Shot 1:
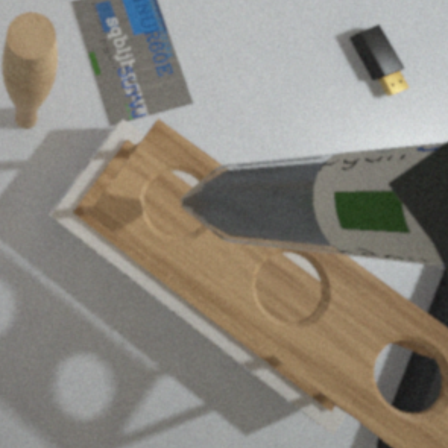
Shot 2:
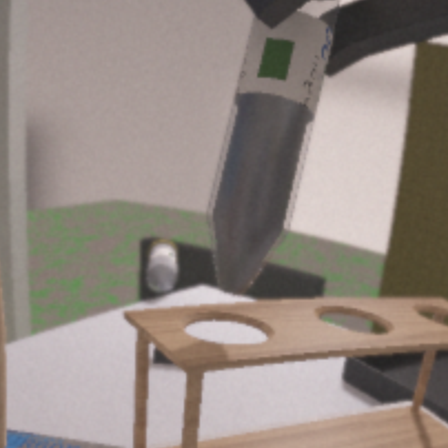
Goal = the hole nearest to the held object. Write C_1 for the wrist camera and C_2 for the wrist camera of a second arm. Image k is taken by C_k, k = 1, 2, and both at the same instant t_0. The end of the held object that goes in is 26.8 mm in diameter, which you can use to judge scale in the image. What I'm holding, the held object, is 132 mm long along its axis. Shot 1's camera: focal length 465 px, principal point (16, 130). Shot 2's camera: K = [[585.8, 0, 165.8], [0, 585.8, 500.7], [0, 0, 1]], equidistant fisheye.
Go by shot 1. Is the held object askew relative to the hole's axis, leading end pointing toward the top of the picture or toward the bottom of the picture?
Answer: up

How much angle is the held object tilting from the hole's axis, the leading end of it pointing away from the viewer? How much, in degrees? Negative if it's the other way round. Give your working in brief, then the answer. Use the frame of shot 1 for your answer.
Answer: If it were straight, the held object would be seen about 19° from end-on
It's seen about 38° from end-on
Its back end leans 38 - 19 = 19° away from the viewer, so its leading end points toward the viewer
So: -19

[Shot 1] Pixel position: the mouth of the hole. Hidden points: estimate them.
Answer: (177, 203)

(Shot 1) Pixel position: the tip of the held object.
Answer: (187, 202)

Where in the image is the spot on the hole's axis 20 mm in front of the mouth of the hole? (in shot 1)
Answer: (195, 202)

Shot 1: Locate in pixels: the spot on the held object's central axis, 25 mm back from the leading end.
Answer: (235, 202)

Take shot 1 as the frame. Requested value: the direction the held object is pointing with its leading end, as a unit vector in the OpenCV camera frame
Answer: [-0.32, 0.14, 0.94]

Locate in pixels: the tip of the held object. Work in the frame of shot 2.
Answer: (230, 296)

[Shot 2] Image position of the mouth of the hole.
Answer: (226, 326)

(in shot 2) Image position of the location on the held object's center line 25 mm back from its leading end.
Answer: (247, 221)

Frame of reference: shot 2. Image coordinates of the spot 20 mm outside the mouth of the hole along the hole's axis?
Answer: (232, 267)

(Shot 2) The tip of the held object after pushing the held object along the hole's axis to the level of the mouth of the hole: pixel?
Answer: (226, 326)

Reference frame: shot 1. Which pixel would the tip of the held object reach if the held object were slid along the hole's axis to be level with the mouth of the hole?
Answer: (178, 203)
